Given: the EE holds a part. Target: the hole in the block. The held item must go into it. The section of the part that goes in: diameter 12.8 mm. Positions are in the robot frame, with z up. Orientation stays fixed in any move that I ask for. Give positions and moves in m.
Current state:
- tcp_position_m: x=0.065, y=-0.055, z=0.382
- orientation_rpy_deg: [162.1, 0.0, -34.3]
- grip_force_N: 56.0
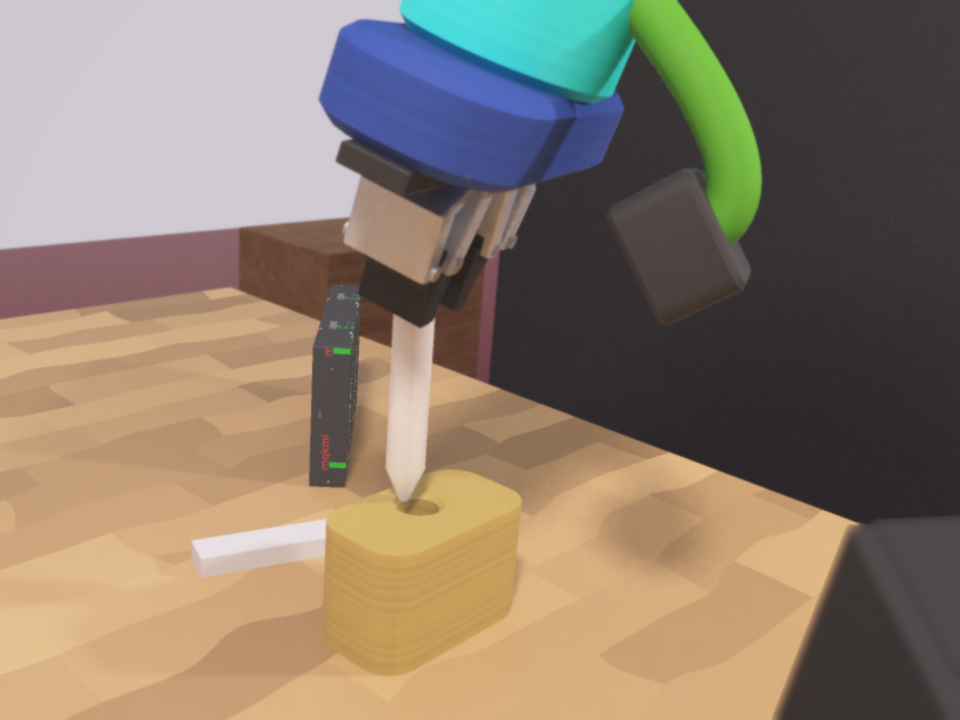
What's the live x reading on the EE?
0.065 m
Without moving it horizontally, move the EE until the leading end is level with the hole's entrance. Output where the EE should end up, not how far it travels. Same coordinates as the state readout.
x=0.065, y=-0.055, z=0.382
